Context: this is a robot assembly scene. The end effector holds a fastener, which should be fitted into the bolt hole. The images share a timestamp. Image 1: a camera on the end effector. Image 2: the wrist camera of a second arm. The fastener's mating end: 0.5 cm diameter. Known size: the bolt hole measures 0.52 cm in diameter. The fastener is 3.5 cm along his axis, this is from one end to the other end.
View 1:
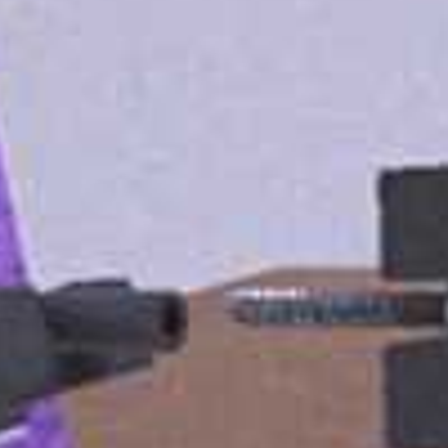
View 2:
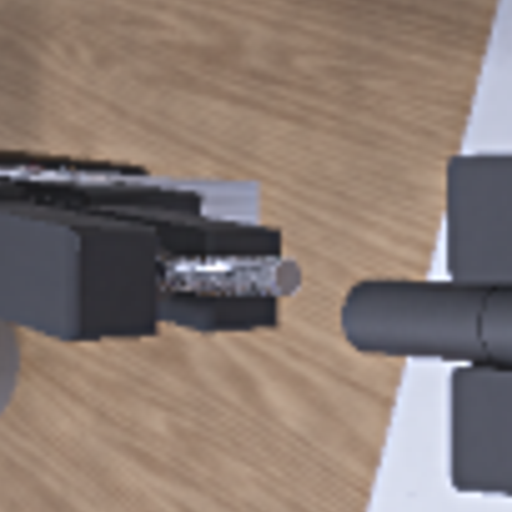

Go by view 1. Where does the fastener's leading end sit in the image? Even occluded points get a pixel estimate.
(236, 309)
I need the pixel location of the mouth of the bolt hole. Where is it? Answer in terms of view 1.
(171, 321)
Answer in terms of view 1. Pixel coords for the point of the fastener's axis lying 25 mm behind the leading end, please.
(409, 310)
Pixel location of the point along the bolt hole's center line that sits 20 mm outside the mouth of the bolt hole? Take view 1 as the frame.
(295, 322)
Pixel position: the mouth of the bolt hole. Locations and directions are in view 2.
(370, 316)
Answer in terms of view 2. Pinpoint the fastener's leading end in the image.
(287, 276)
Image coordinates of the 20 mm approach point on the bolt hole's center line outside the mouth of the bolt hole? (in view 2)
(272, 311)
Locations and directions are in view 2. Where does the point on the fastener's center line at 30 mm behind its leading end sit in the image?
(163, 274)
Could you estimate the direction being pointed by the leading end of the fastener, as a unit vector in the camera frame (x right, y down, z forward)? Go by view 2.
[0.74, 0.08, -0.66]
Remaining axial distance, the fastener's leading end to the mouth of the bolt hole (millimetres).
14 mm
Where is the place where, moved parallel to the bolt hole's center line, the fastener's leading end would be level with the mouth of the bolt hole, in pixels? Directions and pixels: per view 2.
(356, 278)
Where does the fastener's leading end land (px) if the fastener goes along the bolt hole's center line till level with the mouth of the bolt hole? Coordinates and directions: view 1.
(150, 309)
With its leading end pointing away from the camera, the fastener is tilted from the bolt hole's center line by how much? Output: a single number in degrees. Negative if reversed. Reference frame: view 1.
0
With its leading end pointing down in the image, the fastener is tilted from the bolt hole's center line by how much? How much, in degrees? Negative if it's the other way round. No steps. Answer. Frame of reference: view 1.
0
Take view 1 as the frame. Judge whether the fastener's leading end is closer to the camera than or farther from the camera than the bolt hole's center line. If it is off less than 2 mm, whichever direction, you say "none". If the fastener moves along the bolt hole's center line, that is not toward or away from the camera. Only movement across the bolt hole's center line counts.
closer
